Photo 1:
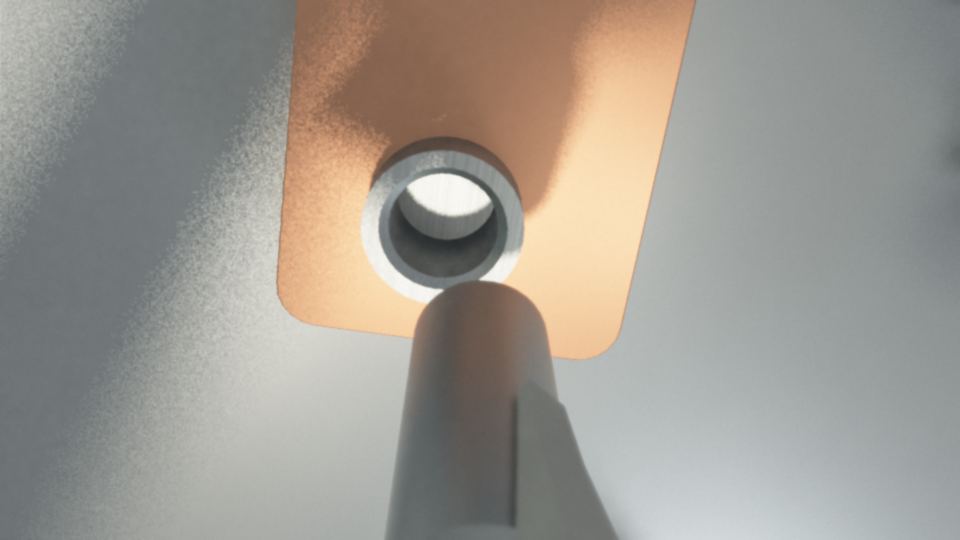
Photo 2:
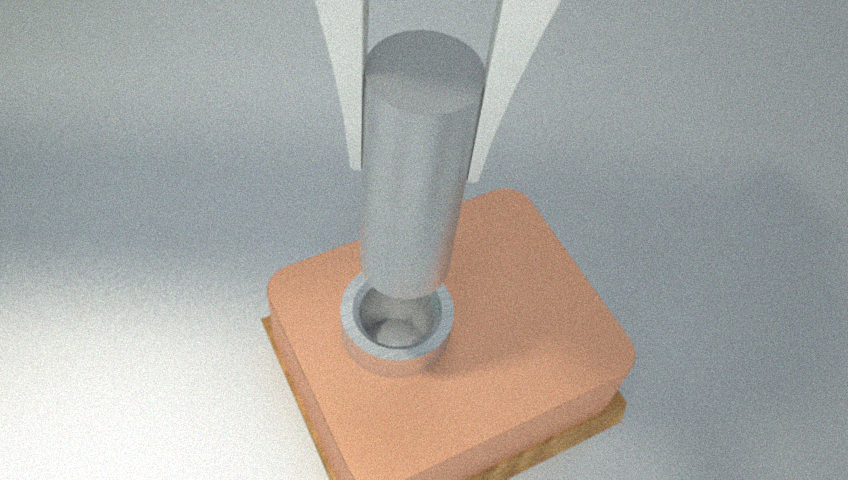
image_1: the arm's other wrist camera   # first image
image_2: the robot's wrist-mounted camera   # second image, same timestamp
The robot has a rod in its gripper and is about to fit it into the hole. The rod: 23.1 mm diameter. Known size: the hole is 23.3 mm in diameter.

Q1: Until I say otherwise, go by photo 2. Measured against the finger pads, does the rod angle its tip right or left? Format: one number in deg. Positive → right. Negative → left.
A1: 0

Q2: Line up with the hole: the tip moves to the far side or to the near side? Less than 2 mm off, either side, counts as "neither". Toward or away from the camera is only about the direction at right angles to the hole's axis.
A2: Far side

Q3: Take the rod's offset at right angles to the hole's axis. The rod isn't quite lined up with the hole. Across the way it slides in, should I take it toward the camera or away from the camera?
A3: away

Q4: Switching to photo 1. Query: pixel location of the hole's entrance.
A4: [443, 230]

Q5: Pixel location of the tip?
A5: [480, 342]

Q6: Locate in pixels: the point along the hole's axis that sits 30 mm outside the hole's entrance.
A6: [437, 285]

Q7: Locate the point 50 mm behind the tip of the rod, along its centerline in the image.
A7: [482, 526]

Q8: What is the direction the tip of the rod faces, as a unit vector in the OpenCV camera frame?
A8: [-0.01, -0.37, 0.93]

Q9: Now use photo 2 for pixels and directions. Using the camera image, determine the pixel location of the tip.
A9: [405, 260]

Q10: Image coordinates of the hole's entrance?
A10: [397, 309]

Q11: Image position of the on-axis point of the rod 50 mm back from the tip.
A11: [419, 124]

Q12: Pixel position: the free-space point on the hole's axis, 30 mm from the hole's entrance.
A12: [403, 253]

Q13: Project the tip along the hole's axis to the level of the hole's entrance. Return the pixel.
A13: [396, 337]

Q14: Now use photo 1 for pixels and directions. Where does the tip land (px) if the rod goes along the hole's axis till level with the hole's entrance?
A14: [479, 255]
